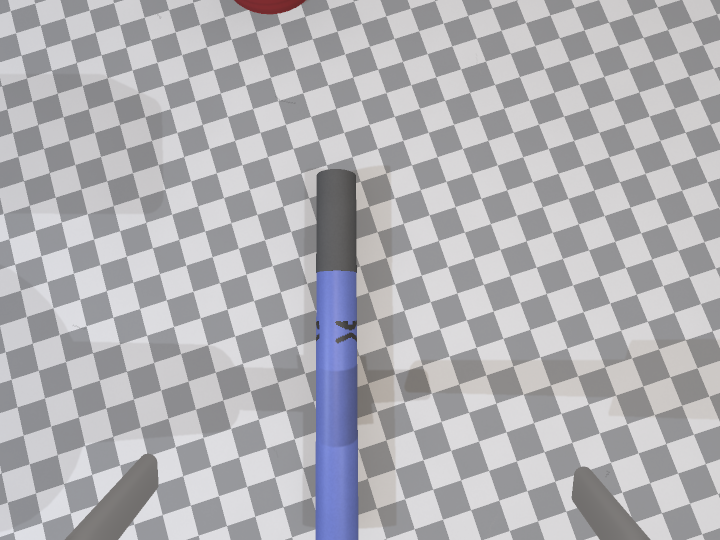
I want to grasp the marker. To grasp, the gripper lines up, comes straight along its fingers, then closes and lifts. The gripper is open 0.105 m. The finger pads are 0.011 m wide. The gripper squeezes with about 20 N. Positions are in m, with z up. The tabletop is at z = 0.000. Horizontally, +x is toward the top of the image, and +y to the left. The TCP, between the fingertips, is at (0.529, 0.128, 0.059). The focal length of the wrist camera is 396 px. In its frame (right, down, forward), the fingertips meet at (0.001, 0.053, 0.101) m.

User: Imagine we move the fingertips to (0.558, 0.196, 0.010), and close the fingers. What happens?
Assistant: A finger hits the marker on the way in.

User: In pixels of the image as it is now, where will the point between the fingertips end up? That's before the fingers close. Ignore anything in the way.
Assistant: (190, 345)

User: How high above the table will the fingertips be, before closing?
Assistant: 0.010 m

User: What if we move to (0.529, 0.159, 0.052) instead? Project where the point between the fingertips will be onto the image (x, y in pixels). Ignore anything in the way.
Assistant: (251, 465)

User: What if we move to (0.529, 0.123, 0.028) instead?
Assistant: (378, 439)
